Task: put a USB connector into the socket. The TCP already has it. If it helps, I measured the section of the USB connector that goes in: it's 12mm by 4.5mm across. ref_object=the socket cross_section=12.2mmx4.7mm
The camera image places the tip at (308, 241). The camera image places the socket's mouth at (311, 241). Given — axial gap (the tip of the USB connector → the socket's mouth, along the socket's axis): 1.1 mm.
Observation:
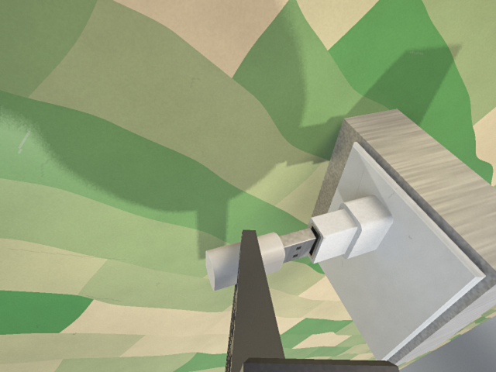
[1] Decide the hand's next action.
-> Turn the USB connector 4.8 deg counterclockwise, as seen from its rear end. Then slide it straight in.
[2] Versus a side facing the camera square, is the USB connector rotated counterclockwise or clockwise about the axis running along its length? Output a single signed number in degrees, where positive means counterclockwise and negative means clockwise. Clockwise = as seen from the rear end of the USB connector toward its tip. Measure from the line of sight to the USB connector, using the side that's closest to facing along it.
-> 24.4
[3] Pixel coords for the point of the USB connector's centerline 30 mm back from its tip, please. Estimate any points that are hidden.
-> (225, 266)
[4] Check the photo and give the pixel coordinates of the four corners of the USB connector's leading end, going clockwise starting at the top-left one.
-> (310, 227), (316, 238), (307, 255), (302, 245)
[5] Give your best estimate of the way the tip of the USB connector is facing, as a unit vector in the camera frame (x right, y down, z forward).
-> [0.93, -0.22, 0.29]
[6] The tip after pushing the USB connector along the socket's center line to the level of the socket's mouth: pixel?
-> (311, 241)
